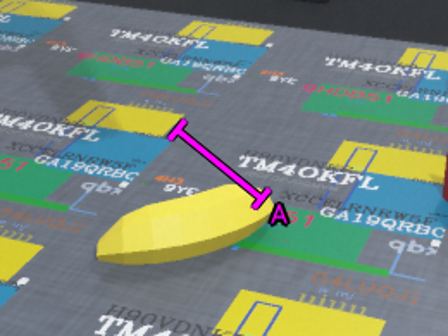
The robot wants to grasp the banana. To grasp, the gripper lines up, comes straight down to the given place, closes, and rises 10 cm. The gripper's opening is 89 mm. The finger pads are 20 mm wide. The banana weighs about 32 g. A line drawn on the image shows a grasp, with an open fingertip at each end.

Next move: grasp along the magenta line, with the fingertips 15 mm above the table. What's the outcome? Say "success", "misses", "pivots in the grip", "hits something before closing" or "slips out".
hits something before closing
